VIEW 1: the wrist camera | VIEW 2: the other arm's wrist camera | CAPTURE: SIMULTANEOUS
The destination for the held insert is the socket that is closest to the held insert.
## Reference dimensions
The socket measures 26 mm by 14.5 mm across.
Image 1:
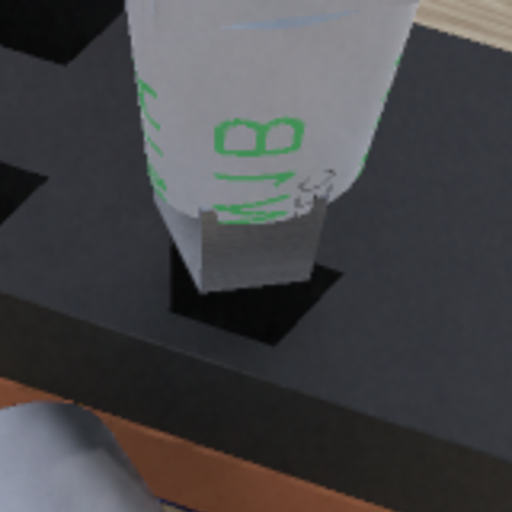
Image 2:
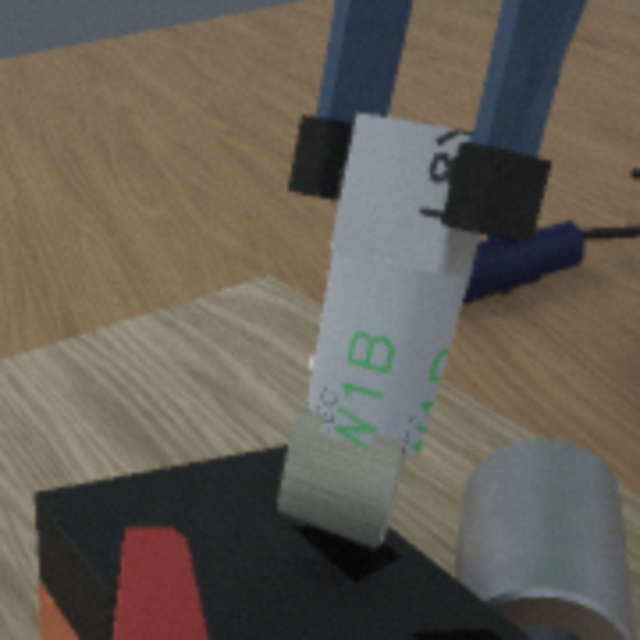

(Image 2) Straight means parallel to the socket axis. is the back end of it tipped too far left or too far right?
right
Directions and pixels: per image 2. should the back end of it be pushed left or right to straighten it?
left
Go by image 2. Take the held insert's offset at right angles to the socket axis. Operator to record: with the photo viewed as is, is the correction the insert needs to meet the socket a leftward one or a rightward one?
Rightward
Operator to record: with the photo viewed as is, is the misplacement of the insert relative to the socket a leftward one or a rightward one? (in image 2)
Leftward
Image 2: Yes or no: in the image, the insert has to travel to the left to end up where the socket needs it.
No
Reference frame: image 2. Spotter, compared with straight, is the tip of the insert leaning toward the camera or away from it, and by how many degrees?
Toward the camera, 11°
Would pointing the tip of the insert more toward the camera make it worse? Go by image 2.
Yes
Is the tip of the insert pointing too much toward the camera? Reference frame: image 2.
Yes
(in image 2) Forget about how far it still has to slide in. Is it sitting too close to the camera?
Yes
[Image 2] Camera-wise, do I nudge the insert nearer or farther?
farther
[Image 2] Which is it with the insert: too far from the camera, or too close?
Too close to the camera, 2 mm.
